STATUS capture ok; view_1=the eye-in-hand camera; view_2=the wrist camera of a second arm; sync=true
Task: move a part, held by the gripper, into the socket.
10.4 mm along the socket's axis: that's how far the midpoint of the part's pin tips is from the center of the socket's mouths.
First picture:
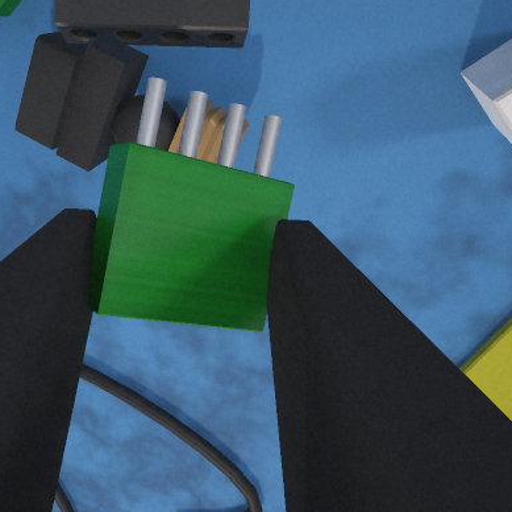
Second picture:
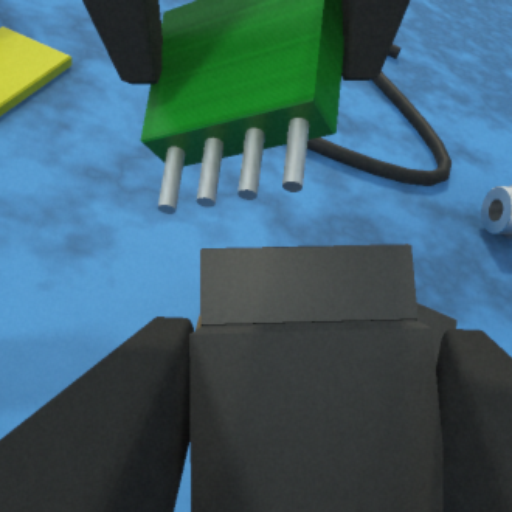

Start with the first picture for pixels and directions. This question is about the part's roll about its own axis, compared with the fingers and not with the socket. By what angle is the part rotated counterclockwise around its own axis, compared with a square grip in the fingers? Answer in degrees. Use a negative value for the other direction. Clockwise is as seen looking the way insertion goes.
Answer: -28

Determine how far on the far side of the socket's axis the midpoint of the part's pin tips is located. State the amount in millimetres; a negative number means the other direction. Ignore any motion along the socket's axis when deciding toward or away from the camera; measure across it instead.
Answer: -0.2

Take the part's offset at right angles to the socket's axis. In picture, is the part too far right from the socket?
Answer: Yes

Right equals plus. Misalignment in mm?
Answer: 12.3 mm

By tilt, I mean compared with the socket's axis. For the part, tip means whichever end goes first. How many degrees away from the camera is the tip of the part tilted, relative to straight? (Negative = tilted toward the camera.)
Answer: -2°

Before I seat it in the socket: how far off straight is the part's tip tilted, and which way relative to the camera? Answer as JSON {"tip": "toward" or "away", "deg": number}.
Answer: {"tip": "toward", "deg": 2}

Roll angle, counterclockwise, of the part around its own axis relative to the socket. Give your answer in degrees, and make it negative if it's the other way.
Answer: -29

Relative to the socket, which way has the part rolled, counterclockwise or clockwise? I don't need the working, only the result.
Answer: Clockwise

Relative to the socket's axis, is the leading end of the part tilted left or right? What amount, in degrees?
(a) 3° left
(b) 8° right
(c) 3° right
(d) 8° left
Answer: b

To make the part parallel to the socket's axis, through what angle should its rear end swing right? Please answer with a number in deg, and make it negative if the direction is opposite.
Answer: 8
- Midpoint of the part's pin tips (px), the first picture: x=218, y=100
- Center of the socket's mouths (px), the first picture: x=151, y=37
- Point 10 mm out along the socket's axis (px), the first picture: x=148, y=95
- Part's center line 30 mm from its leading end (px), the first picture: x=184, y=268
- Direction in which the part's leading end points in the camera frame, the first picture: [0.19, -0.98, -0.09]
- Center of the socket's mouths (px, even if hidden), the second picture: x=304, y=256
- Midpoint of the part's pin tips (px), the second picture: x=226, y=198
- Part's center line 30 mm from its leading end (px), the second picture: x=247, y=46
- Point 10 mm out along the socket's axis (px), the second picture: x=301, y=199
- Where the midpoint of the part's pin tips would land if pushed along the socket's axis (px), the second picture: x=227, y=258
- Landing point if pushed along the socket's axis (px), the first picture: x=222, y=39

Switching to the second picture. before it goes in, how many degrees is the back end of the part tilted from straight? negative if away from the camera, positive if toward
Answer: -2°

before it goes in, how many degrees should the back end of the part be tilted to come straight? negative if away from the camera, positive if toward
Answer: +2°
